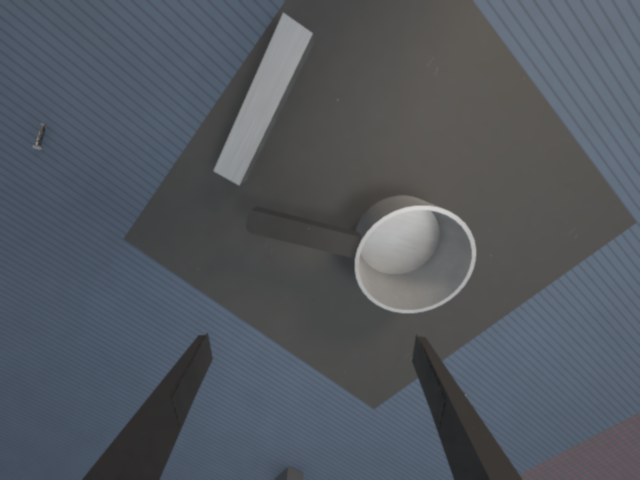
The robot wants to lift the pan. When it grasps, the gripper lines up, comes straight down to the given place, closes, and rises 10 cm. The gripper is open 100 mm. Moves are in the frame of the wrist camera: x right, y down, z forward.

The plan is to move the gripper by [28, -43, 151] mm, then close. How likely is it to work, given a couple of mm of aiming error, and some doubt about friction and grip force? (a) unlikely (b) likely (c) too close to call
b

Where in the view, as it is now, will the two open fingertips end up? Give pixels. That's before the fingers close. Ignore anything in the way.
[294, 248] and [392, 249]
